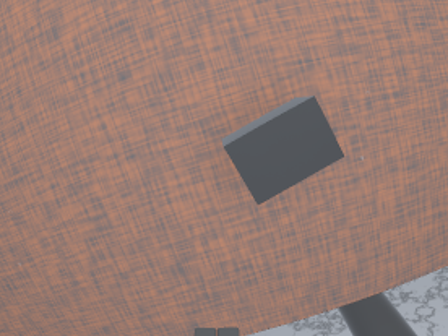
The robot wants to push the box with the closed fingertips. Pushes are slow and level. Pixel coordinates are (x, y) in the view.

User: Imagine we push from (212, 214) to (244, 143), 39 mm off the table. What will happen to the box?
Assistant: It slides, and turns clockwise by about 25° (seen from above).
